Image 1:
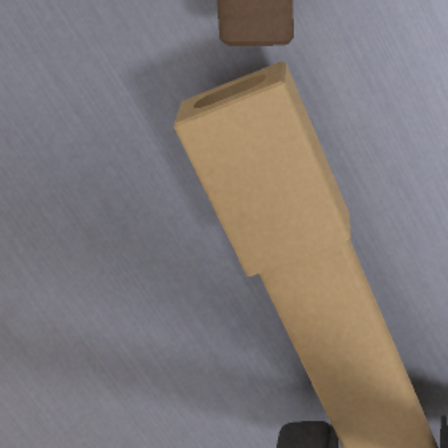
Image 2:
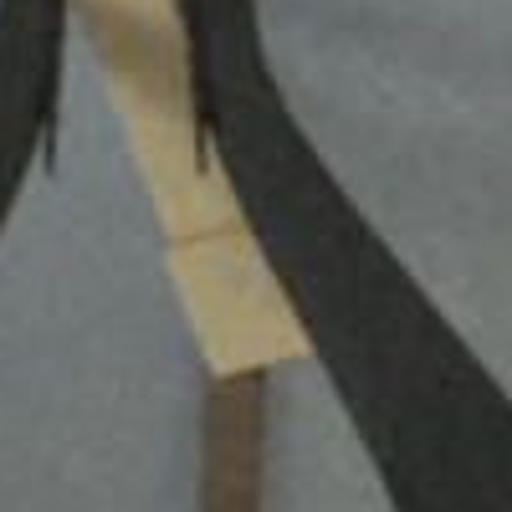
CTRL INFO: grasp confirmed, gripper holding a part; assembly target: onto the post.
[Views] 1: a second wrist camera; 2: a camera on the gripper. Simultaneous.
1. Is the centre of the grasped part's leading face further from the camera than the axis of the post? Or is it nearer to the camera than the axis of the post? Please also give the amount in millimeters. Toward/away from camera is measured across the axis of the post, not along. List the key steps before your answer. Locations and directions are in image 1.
Image 1: leading end at (229, 91), post at (257, 43)
Image 2: leading end at (262, 345), post at (235, 367)
Let g be the gap along the axis, d the offset away from image 1's camera, and s the offset to the right in image 1
s ≈ -3.1 mm
In image 1 it looks 4.6 mm out along the axis: 0.98 g - 0.2 d = 4.6
In image 2 it looks 2.7 mm out along the axis: 0.78 g + 0.62 d + 0.01 s = 2.7
Solving: g = 4.5 mm, d = -1.2 mm
Answer: Nearer, 1.2 mm

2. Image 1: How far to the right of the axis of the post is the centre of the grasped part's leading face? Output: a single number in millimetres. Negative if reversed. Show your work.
Leading end at (229, 91), post at (257, 43)
Gap along the axis ≈ 4.4 mm
Pushed straight on, it lands at (226, 46)
Its miss has a component of 30.7 px to the left
Scale that way ≈ 10.01 px/mm
Offset = 30.7 / 10.01 = 3.1 mm
Answer: -3.1

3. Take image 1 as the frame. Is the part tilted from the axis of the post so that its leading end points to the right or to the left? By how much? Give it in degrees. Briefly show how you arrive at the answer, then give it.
Leading end at (229, 91)
30 mm back along its center line: (339, 332)
If it were straight, that would be at (247, 354)
The difference has a component of 93.3 px to the right
At about 8.67 px/mm, that's 93.3 / 8.67 = 10.8 mm
Its tail end leans asin(10.8 / 30) = 21° that way, so its leading end points to the left
Answer: Left, 21°
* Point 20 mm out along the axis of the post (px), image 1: (267, 231)
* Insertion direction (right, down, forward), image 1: [0.00, -0.86, -0.51]
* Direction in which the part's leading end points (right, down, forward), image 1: [-0.35, -0.77, -0.53]
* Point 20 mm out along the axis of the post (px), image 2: (241, 226)
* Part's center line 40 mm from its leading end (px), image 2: (146, 53)
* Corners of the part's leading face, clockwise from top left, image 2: (213, 339), (308, 313), (313, 352), (214, 380)
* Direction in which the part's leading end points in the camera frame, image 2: [0.35, 0.89, 0.30]
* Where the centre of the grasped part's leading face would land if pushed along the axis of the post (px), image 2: (260, 375)

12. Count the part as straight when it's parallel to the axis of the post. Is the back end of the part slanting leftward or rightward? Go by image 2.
It slants leftward.

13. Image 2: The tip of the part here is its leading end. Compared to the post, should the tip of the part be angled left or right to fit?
Left.
